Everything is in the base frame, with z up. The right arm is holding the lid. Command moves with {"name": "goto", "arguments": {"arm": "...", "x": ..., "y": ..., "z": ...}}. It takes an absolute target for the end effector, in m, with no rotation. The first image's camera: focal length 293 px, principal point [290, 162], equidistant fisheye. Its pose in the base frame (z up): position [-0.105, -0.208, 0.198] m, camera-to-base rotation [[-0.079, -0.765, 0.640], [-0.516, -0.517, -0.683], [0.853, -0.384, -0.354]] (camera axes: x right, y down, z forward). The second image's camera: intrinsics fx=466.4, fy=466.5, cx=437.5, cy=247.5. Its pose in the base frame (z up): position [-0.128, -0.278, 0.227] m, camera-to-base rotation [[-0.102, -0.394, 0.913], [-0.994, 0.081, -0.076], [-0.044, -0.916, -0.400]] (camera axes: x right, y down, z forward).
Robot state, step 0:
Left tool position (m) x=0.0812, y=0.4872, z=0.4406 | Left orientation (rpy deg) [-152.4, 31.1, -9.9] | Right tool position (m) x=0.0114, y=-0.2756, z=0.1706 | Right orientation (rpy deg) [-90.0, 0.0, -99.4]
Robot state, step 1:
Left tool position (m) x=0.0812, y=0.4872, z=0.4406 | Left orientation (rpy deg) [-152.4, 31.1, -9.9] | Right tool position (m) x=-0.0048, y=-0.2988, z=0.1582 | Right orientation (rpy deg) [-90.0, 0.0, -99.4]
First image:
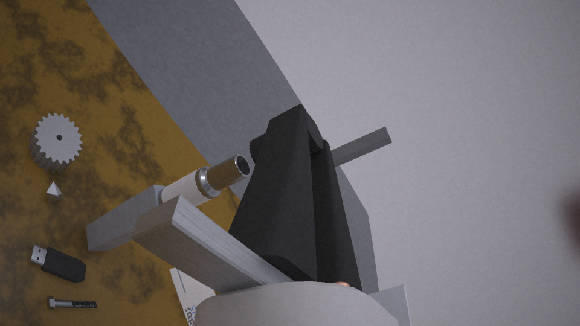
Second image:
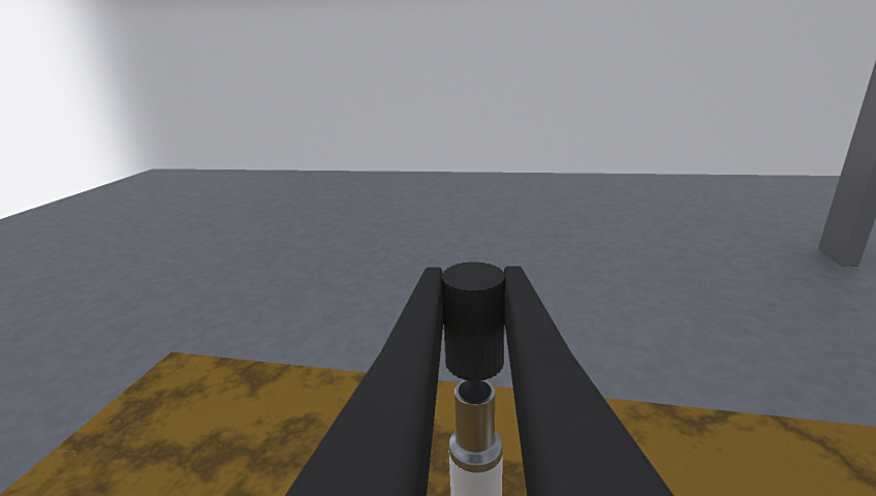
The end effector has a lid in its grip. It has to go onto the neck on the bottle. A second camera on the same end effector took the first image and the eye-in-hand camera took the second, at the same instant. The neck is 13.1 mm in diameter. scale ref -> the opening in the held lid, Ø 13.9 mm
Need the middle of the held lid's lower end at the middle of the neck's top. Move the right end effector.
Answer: {"name": "goto", "arguments": {"arm": "right", "x": -0.0055, "y": -0.2986, "z": 0.1476}}
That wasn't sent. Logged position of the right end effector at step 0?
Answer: x=0.0114, y=-0.2756, z=0.1706
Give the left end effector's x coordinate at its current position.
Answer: 0.0812 m
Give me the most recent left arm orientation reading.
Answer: [-152.4, 31.1, -9.9]
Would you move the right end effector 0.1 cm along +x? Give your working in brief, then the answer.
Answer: Now at x=-0.0048, y=-0.2988, z=0.1582
Move by x=0.0010, y=0.0000, z=0.0000
x: -0.0048 + 0.0010 = -0.0038
y: -0.2988 + 0.0000 = -0.2988
z: 0.1582 + 0.0000 = 0.1582
=> {"name": "goto", "arguments": {"arm": "right", "x": -0.0038, "y": -0.2988, "z": 0.1582}}
